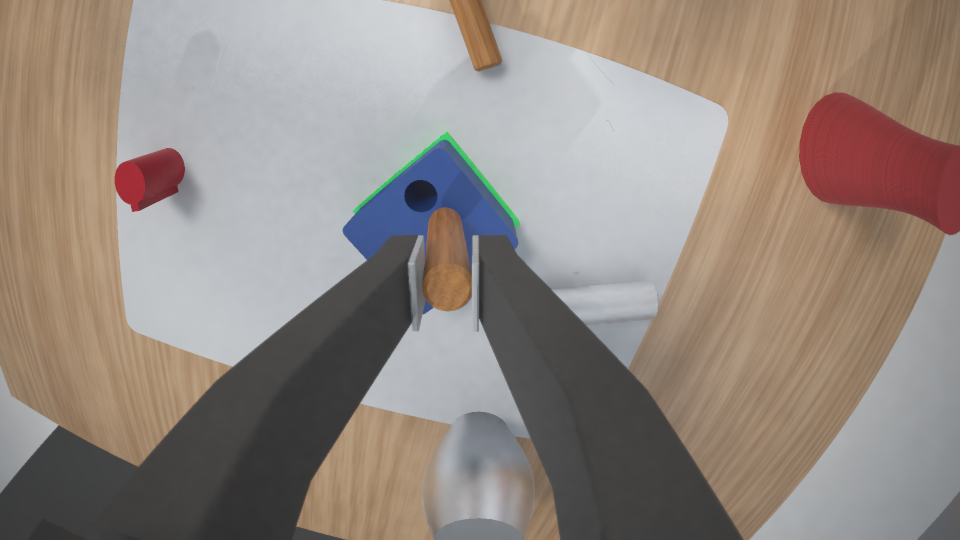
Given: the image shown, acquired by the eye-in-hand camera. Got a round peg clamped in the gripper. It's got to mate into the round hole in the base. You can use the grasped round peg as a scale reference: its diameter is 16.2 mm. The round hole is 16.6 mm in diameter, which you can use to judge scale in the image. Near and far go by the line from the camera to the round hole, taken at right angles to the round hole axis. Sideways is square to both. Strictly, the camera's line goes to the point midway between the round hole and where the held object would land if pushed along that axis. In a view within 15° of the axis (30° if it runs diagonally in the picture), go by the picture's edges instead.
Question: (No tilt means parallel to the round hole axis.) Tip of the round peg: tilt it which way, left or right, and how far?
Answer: 3° to the right

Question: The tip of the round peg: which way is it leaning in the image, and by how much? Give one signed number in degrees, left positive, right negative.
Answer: 3°

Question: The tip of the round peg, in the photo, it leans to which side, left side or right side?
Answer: left

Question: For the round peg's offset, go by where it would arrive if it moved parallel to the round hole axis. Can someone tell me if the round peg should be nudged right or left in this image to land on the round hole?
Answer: It should be nudged left.

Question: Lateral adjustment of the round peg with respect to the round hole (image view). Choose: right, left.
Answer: Left

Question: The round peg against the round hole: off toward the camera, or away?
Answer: away

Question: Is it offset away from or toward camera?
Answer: Away

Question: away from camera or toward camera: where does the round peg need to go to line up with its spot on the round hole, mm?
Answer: toward camera, 8 mm

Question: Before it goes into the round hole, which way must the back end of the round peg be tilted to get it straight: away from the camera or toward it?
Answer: The back end must be tilted 5° away from the camera.
